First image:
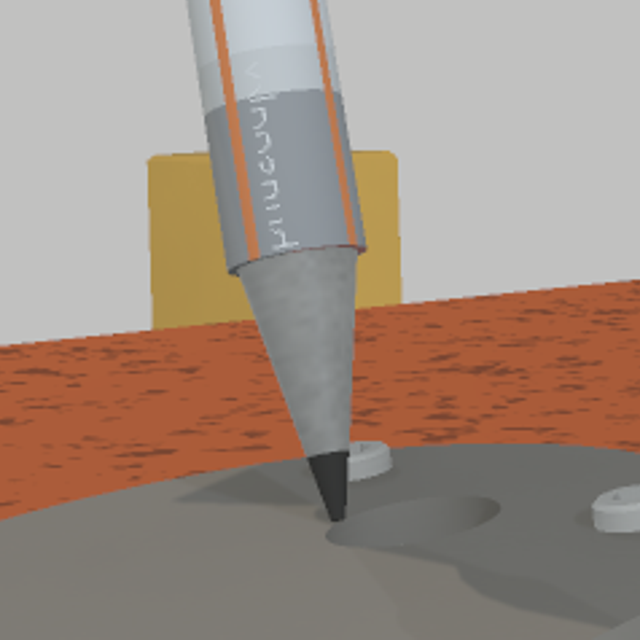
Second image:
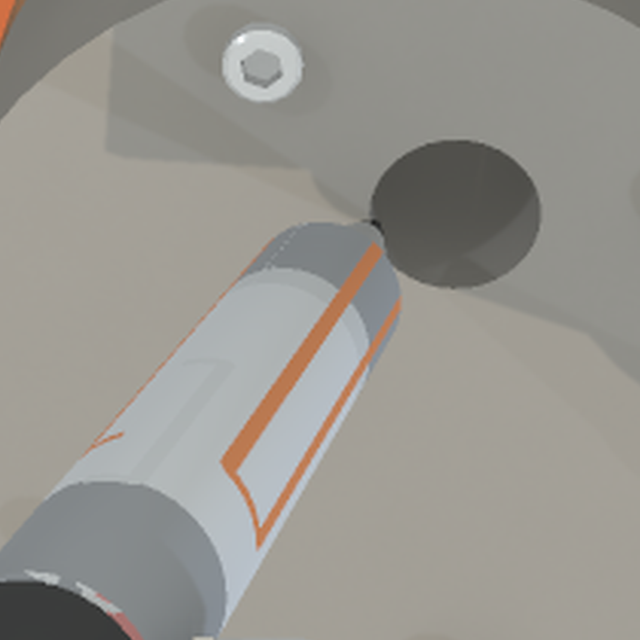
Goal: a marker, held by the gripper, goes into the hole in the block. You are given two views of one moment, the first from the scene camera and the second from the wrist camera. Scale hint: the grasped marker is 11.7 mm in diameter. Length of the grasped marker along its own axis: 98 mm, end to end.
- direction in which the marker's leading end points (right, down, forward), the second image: [0.32, -0.18, 0.93]
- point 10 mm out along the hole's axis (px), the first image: (394, 399)
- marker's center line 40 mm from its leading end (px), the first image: (263, 45)
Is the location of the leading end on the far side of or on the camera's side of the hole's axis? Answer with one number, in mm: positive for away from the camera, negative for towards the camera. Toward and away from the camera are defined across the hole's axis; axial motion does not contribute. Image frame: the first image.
3.2
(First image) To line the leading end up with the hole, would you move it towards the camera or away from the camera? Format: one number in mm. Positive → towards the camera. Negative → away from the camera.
3.2
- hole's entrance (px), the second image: (454, 215)
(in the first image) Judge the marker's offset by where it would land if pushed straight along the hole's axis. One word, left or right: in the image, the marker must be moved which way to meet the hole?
right
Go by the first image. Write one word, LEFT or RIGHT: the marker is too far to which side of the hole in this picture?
LEFT
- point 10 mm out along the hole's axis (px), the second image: (459, 274)
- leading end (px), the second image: (374, 226)
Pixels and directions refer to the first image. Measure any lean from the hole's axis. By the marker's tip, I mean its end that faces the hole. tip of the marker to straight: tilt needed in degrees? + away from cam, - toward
+17°
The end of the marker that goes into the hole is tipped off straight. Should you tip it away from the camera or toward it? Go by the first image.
away
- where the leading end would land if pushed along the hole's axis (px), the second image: (374, 224)
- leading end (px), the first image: (338, 520)
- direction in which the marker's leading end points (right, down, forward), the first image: [0.18, 0.95, -0.25]
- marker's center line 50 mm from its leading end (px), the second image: (235, 420)
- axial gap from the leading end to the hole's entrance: 0.3 mm
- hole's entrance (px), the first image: (413, 521)
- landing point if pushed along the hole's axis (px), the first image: (338, 524)
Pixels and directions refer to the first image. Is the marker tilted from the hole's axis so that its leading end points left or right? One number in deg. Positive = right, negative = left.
0
